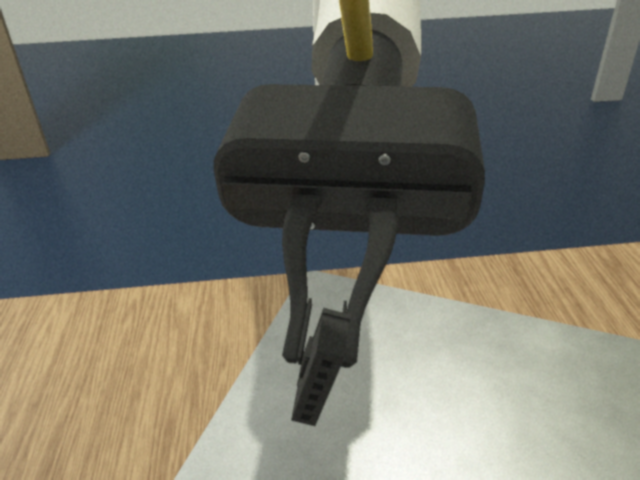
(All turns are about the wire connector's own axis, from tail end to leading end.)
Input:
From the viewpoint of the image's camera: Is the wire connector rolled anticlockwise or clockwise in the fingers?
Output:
Clockwise

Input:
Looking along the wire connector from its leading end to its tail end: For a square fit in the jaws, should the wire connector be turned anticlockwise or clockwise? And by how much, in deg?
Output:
Anticlockwise, 15 degrees

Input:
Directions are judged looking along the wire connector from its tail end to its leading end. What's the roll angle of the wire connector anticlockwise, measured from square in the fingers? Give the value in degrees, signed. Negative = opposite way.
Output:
15
